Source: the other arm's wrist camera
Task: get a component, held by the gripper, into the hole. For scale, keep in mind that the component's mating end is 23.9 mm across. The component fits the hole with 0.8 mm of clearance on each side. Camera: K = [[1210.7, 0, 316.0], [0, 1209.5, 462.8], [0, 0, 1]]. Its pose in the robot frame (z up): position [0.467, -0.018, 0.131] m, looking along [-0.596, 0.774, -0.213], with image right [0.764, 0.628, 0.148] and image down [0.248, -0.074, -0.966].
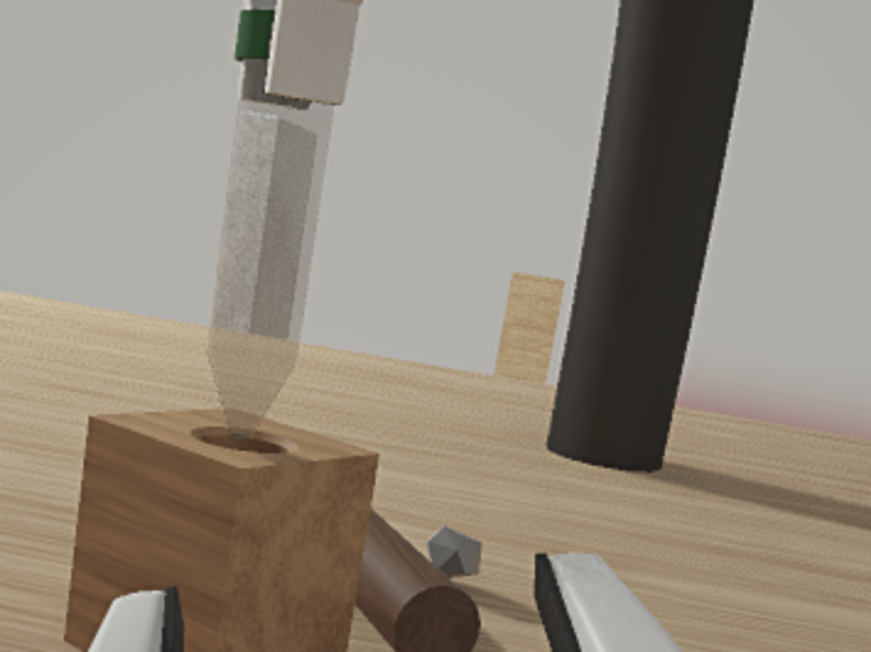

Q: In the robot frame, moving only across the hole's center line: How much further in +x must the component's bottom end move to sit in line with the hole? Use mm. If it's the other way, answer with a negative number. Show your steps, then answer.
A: Move right ≈ 1.2 mm, along [0.75, 0.66, 0.00]
Move away from the camera ≈ 5.1 mm, along [-0.66, 0.75, 0.00]
x: 1.2 × 0.75 + 5.1 × -0.66 = -2.5 mm
Answer: -2.5

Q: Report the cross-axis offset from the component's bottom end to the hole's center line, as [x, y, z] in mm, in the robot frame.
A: [-2.4, 4.6, 0.0]

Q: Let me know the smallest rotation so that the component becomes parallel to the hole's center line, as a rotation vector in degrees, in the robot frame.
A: [0, 0, 0]

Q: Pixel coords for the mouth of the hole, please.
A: [244, 439]

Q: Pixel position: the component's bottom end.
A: [240, 436]

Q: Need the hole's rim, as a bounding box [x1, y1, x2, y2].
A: [197, 428, 291, 451]

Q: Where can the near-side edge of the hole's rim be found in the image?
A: [243, 449]

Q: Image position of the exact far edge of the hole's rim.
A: [245, 430]

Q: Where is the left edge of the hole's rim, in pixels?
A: [197, 433]

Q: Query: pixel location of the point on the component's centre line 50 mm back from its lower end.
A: [266, 246]

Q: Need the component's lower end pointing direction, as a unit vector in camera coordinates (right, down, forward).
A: [-0.15, 0.97, 0.21]

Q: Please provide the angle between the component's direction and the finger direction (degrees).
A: 0°

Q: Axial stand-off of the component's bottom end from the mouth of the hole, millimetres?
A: 1.9 mm

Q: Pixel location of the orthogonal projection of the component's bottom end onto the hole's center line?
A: [245, 432]

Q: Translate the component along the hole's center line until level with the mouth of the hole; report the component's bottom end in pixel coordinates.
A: [239, 442]

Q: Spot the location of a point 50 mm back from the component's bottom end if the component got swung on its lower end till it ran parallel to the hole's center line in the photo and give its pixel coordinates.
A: [266, 246]
